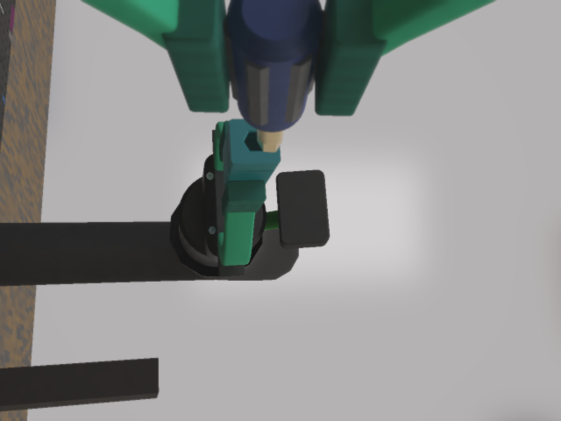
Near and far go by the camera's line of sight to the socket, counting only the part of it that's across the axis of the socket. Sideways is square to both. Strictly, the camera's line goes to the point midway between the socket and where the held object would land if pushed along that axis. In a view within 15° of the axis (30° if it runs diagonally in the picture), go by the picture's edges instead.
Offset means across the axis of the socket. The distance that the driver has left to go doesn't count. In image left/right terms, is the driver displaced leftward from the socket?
No
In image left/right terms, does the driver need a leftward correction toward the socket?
Yes
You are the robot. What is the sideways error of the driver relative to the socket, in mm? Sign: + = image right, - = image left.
+5.0 mm
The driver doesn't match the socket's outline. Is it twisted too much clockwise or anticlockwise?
clockwise
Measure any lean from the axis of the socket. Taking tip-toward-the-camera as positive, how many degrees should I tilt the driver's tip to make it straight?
4 degrees
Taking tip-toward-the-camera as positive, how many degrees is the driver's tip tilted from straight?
-4 degrees
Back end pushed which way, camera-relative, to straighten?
Away from the camera.
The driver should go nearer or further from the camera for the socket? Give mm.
Further, 8.4 mm.
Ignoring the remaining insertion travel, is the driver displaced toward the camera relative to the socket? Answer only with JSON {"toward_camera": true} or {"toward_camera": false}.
{"toward_camera": true}
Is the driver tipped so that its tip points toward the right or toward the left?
Its tip points toward the right.
